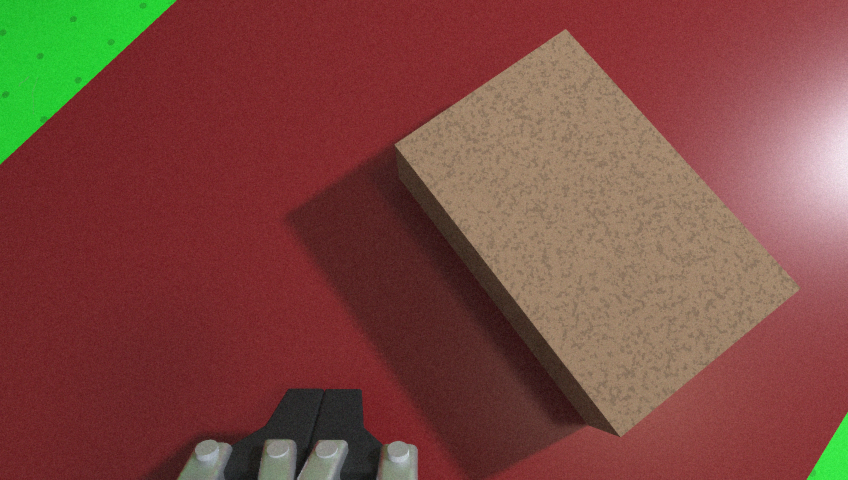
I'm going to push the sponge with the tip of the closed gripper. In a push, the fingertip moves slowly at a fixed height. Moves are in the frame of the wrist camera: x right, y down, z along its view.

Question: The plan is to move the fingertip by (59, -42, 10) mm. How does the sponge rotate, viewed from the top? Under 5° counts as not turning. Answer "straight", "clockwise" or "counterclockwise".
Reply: straight

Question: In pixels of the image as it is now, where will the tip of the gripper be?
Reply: (544, 251)
